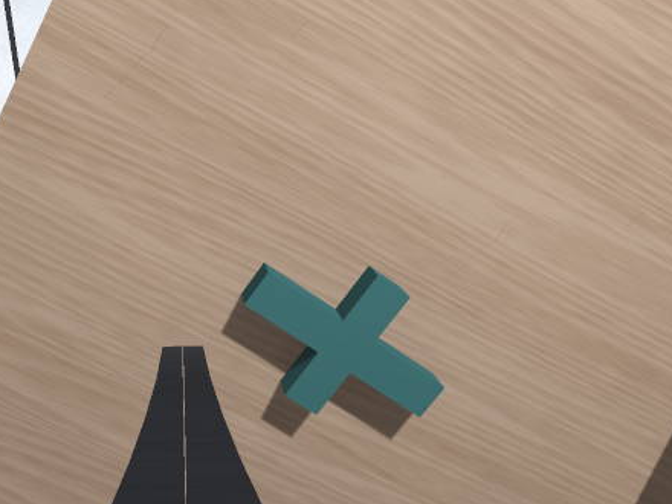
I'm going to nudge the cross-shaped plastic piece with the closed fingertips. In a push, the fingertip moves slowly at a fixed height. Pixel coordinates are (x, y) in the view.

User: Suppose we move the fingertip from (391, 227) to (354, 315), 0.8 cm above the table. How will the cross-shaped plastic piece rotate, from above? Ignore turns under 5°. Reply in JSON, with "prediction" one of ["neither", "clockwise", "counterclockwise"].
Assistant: {"prediction": "neither"}

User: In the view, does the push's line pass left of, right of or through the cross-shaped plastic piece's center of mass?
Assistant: Through it

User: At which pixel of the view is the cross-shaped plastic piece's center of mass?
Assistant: (342, 340)

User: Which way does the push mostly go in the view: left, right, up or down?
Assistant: down
